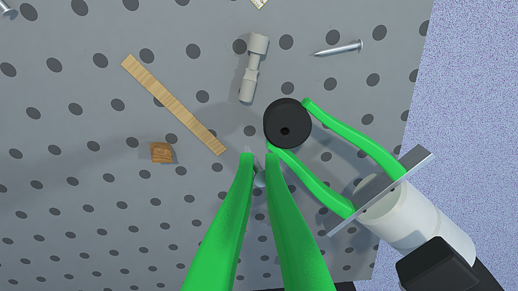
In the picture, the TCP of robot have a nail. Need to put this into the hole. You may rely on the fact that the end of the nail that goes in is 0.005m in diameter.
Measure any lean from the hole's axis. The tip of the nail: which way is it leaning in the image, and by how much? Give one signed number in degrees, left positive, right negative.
16°
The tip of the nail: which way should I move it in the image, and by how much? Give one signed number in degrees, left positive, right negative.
-16°
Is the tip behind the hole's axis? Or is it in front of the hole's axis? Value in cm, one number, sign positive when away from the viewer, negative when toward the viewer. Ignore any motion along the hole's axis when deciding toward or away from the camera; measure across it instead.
-0.41
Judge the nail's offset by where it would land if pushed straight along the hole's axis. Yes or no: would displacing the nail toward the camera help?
No
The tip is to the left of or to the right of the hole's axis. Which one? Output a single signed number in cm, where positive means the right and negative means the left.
-3.21
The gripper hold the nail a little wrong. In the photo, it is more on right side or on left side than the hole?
Left side
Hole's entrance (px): x=284, y=132
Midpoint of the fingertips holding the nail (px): x=259, y=163
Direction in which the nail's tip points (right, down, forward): [-0.28, -0.41, 0.87]
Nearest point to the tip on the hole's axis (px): x=288, y=146
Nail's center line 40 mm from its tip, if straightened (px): x=240, y=174
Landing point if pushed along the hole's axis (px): x=246, y=129
